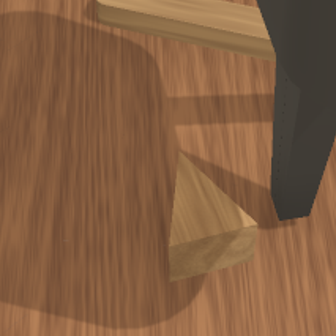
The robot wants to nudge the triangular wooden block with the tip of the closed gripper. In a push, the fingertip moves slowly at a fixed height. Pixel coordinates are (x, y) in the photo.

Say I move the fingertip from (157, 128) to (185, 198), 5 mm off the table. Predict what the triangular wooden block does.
It slides along with almost no turn.
